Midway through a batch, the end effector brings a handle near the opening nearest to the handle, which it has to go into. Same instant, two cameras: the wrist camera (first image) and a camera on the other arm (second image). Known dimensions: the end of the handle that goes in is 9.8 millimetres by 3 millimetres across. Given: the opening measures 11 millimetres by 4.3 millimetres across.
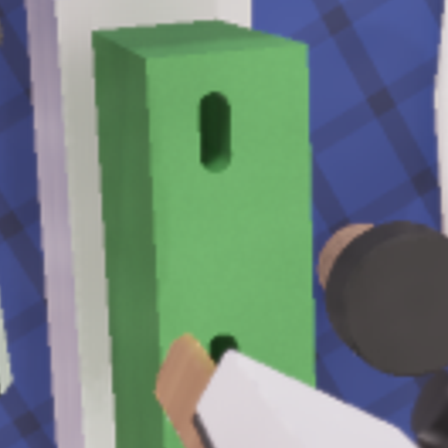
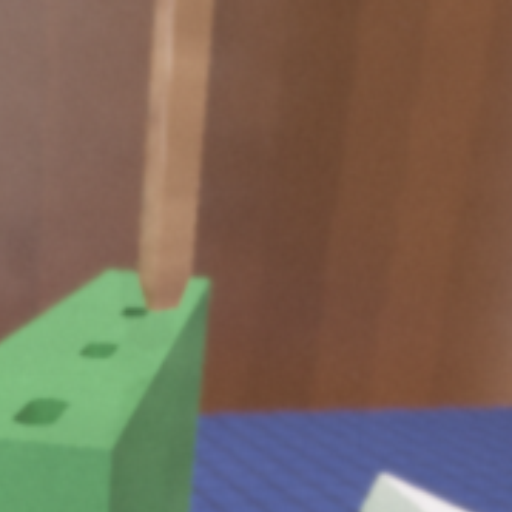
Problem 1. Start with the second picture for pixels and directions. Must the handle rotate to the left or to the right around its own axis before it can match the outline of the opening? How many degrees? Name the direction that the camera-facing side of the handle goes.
27° right
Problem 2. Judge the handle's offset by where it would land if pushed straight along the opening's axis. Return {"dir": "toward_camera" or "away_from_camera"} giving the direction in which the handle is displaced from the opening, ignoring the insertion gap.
{"dir": "toward_camera"}
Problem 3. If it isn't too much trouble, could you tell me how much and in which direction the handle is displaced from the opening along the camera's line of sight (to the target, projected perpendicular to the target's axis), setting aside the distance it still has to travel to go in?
5 mm toward the camera
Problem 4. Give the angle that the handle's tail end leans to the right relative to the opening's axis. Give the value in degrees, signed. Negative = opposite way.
0
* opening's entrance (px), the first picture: [224, 371]
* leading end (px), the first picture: [171, 360]
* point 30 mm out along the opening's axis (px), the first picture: [274, 438]
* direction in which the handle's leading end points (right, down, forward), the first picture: [-0.04, -0.27, 0.96]
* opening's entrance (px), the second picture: [99, 350]
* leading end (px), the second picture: [162, 308]
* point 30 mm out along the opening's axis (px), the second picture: [111, 104]
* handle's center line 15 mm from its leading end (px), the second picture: [171, 182]
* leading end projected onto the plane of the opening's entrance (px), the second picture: [158, 362]
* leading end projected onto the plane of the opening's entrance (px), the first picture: [162, 347]
